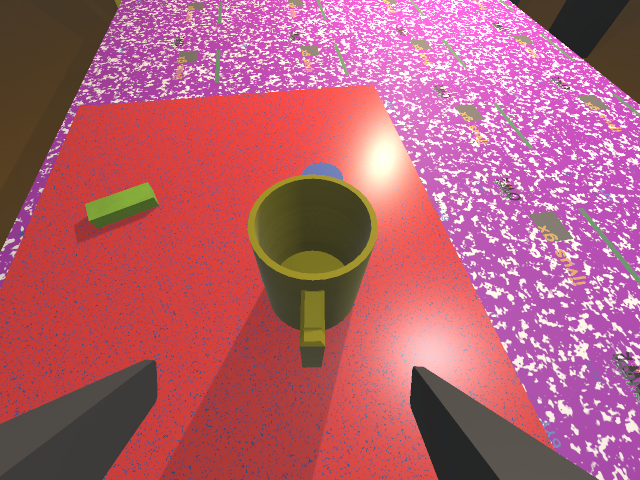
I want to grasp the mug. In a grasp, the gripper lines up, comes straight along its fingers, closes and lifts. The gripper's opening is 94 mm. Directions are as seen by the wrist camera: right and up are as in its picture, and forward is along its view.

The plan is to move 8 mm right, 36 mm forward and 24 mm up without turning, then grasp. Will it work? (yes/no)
no

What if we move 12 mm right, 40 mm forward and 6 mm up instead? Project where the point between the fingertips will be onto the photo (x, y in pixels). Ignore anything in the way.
(318, 332)

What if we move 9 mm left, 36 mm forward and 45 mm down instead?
(274, 437)

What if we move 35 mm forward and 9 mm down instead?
(293, 367)

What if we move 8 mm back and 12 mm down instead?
(282, 427)
